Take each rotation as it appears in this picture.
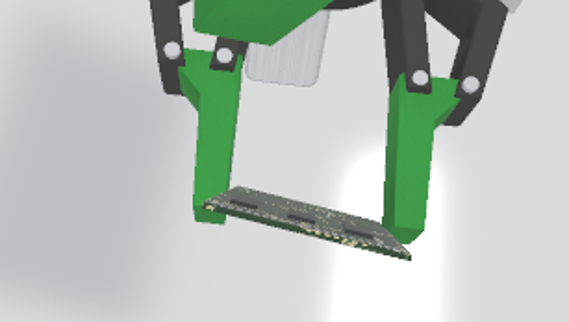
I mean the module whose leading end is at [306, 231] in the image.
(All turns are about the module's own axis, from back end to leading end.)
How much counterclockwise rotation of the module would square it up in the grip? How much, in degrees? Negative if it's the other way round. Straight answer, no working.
8
